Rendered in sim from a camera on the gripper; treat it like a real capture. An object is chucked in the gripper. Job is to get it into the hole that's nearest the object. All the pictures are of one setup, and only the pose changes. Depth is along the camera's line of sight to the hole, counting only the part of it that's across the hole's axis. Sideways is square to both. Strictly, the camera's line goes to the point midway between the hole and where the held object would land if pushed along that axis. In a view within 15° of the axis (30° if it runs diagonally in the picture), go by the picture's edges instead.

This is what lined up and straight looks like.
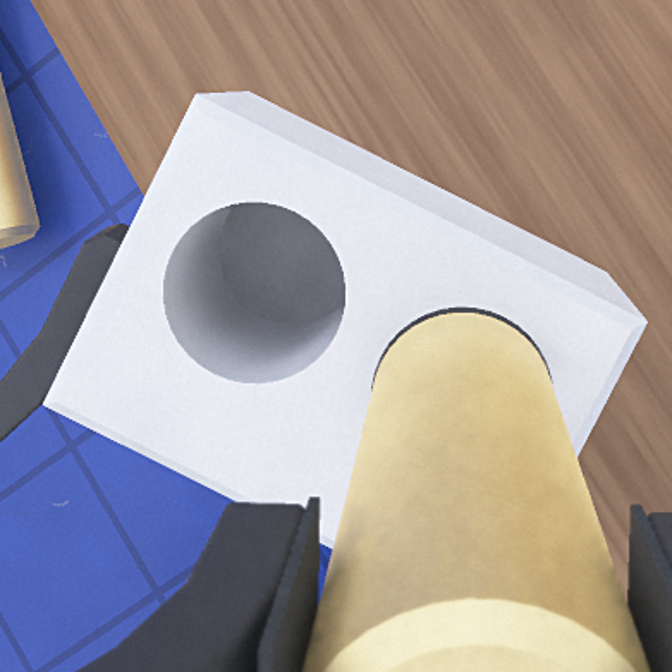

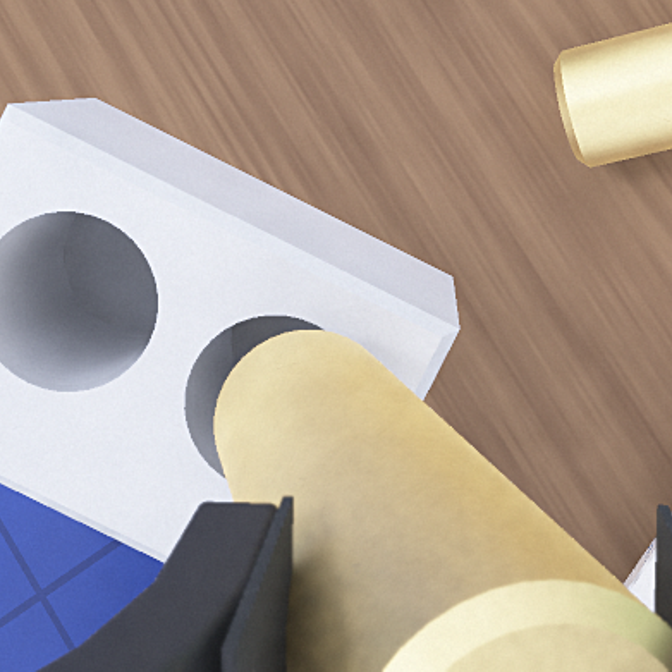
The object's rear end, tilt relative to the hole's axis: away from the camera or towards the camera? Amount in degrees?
7° towards
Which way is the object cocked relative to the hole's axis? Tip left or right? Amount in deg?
12° left
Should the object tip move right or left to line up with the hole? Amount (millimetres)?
4.6 mm left
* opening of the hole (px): (274, 404)

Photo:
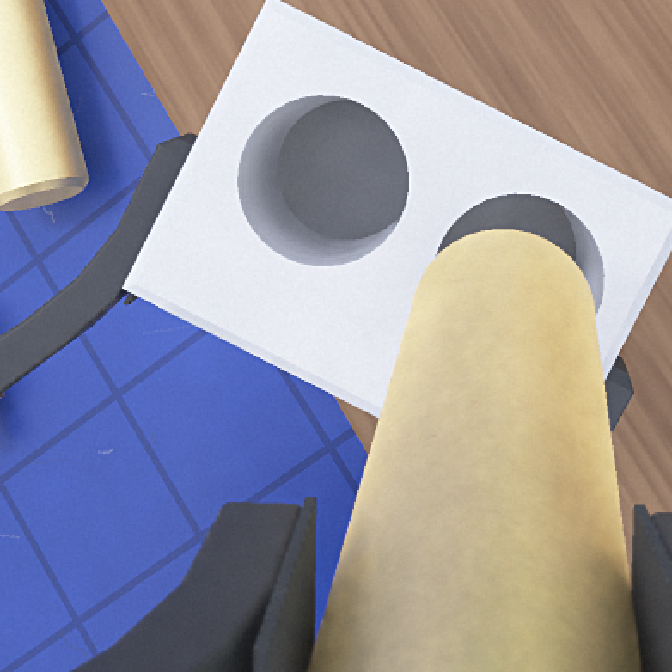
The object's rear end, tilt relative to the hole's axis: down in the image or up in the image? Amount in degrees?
11° down
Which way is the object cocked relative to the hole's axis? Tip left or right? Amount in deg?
4° right
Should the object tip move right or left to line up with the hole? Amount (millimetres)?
2.8 mm right
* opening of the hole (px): (518, 279)
